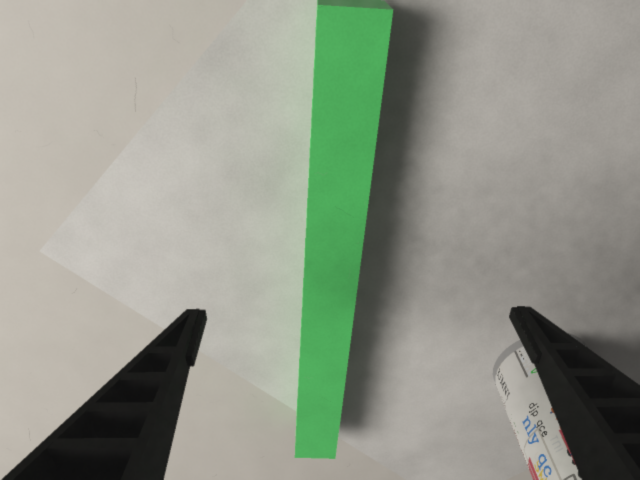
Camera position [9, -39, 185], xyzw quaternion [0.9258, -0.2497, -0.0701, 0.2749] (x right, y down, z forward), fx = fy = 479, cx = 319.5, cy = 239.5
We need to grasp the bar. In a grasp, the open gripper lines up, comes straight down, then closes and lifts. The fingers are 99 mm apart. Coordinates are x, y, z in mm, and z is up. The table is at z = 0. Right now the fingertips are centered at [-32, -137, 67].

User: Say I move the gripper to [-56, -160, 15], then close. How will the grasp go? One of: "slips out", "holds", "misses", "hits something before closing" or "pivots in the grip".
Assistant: holds

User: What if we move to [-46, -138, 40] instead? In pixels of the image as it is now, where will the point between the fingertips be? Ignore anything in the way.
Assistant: [322, 281]

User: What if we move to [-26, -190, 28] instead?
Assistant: [419, 325]

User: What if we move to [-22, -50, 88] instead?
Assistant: [207, 77]

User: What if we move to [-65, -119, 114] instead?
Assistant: [220, 443]

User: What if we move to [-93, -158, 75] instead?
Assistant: [241, 428]

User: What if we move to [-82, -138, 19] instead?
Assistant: [250, 284]

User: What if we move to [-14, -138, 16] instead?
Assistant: [390, 212]

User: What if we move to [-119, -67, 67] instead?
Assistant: [2, 270]
